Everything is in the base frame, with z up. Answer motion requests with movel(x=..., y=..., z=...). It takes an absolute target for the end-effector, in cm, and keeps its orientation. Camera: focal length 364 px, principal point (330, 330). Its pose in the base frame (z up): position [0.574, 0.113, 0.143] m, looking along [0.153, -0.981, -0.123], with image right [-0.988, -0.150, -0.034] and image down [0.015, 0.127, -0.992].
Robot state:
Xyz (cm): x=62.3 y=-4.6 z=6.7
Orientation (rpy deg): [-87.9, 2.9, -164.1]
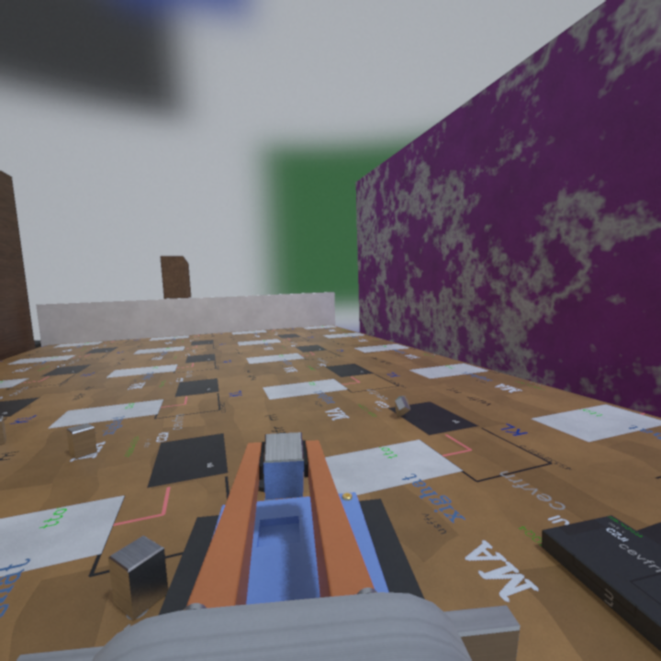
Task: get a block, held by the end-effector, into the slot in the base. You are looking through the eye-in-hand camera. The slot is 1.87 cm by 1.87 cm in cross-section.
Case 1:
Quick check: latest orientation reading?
[-87.9, 2.9, -164.1]
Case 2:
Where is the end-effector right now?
x=62.3 y=-4.6 z=6.7
